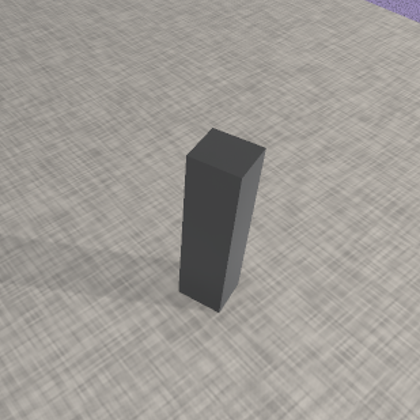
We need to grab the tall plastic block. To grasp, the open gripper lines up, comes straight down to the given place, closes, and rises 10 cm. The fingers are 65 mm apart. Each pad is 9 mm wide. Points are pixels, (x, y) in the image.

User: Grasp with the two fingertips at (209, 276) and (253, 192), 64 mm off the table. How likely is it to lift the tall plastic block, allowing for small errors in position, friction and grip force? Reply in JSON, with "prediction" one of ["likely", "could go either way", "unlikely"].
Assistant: {"prediction": "likely"}
